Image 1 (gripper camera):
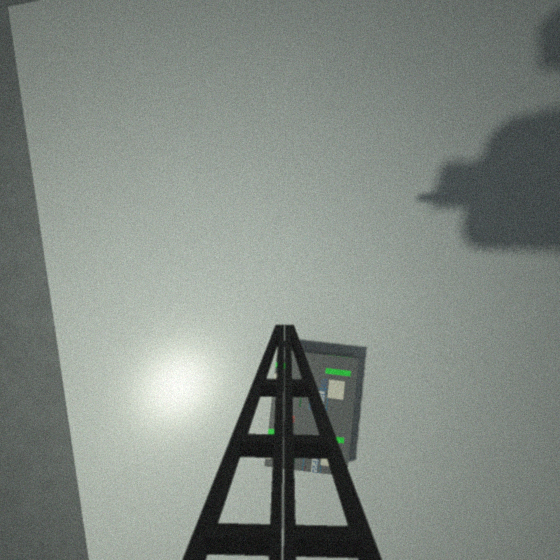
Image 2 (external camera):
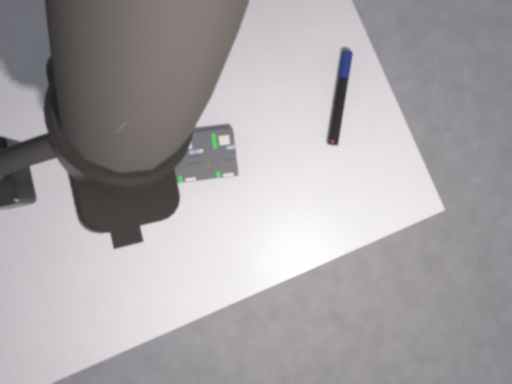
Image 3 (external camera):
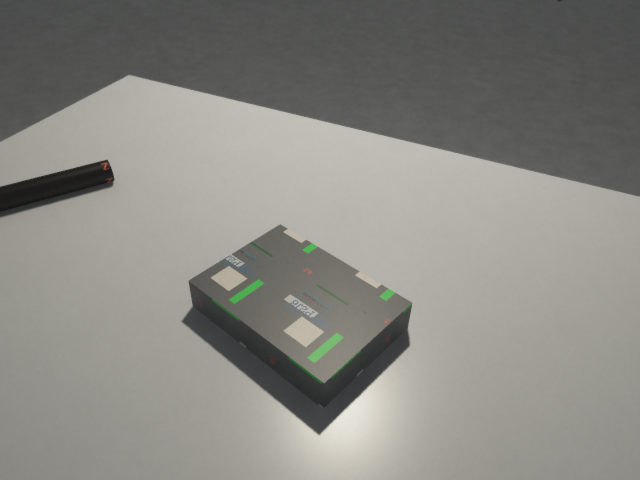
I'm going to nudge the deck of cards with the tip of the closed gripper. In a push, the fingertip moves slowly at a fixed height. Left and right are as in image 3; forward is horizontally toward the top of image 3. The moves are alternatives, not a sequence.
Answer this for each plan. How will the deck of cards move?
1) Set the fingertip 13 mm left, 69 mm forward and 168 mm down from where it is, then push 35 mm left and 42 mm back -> It slides, and turns clockwise by about 15° (seen from above).
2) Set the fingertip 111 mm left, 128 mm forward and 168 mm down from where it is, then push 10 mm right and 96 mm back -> It slides, and turns counterclockwise by about 15° (seen from above).
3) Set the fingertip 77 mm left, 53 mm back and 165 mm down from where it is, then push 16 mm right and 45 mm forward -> It slides, and turns counterclockwise by about 20° (seen from above).
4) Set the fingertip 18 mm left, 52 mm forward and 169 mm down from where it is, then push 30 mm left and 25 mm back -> It slides, and turns clockwise by about 15° (seen from above).
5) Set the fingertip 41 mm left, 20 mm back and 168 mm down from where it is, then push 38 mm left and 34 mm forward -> It slides, and turns clockwise by about 5° (seen from above).
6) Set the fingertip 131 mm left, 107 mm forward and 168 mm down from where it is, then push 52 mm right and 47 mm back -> It slides, and turns clockwise by about 15° (seen from above).
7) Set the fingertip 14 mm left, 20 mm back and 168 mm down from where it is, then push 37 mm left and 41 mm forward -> It slides, and turns counterclockwise by about 10° (seen from above).
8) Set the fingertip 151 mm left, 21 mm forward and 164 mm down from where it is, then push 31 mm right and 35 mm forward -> It slides, and turns clockwise by about 25° (seen from above).
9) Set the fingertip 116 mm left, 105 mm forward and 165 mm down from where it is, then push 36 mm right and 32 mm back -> It slides, and turns clockwise by about 15° (seen from above).
